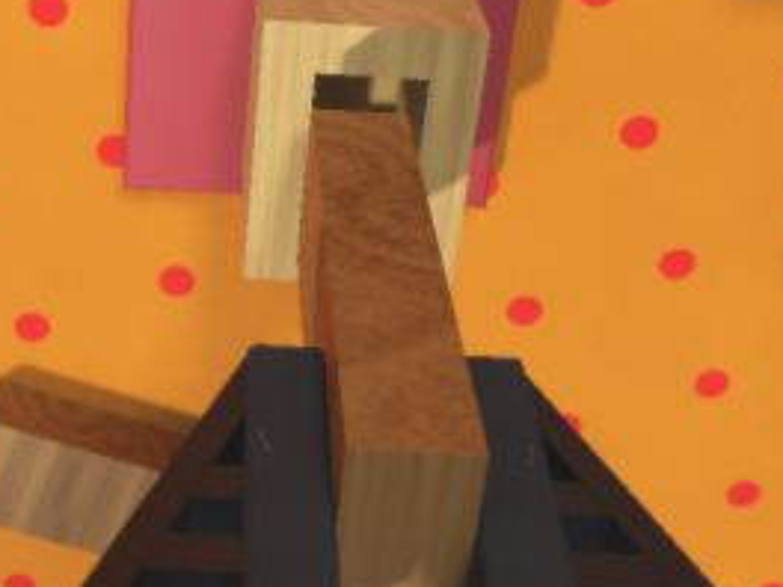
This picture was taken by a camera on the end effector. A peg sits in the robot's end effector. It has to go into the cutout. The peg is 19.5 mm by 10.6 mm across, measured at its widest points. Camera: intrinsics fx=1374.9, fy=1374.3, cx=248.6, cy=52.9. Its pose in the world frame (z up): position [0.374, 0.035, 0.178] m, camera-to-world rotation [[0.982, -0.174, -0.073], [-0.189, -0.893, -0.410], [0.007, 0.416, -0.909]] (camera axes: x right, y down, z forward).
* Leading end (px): (350, 187)
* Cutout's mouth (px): (362, 160)
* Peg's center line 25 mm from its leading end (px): (369, 320)
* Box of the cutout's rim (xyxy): [298, 73, 429, 243]
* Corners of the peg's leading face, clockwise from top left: (311, 108), (407, 114), (387, 263), (296, 258)
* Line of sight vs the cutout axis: 29°
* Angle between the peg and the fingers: 6°
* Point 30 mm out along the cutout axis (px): (387, 308)
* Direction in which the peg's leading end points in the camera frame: [-0.01, -0.42, 0.91]
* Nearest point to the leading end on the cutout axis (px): (368, 195)
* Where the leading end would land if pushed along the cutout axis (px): (345, 153)
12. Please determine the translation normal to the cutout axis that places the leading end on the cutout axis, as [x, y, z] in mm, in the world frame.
[1.8, -1.4, 0.0]
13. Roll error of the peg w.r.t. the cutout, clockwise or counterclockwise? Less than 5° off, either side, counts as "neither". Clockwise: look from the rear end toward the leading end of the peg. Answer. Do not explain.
neither
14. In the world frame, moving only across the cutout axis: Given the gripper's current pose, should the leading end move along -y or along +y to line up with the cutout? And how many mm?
-y, 1 mm
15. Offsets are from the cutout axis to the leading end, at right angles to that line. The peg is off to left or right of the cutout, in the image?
Left
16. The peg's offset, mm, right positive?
-2 mm
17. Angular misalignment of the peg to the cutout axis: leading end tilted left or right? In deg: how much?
0°
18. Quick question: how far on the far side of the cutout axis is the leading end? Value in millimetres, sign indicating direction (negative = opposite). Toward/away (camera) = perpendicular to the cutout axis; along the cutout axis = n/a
-1
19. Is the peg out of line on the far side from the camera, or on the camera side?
On the camera side, 1 mm.
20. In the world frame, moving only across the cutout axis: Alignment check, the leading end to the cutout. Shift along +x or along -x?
+x
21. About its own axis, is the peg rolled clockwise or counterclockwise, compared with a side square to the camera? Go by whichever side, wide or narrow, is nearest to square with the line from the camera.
Clockwise
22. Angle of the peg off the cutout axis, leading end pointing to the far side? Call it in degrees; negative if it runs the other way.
0
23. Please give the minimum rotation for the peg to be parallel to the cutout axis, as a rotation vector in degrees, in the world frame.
[0, 0, 0]
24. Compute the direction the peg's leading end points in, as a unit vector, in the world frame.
[0.00, 0.01, -1.00]
